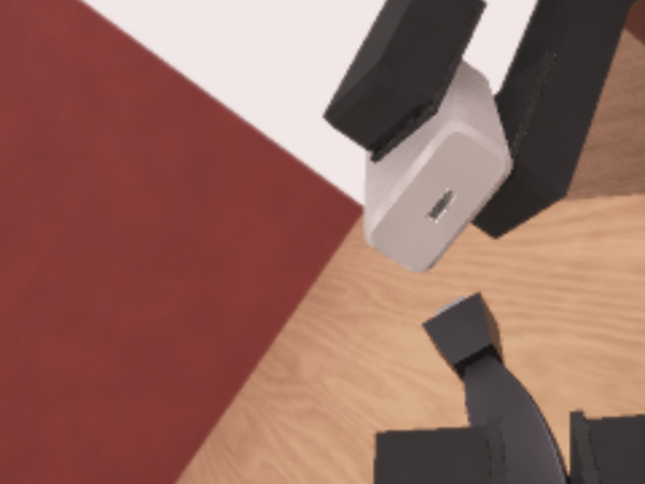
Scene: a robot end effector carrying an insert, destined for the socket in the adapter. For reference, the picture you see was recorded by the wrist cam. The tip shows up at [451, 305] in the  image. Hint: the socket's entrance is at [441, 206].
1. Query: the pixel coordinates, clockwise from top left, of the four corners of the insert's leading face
[434, 310], [464, 294], [467, 299], [437, 316]
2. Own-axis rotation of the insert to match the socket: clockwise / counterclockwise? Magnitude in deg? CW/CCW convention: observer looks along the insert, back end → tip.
Counterclockwise, 26°
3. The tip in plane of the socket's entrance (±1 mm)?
No
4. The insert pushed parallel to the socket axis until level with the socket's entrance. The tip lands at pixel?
[443, 242]
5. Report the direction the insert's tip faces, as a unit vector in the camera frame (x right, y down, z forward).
[-0.11, -0.25, 0.96]
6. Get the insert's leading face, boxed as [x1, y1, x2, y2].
[434, 294, 467, 316]
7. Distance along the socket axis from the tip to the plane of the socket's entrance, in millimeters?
20 mm
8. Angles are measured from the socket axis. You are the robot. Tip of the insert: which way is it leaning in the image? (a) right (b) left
b
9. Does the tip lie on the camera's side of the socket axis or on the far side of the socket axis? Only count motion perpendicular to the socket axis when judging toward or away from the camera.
Far side
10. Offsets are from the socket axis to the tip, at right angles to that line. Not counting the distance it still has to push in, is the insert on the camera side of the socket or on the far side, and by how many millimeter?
On the far side, 6 mm.
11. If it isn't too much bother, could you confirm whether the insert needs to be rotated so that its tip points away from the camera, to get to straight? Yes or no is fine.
No
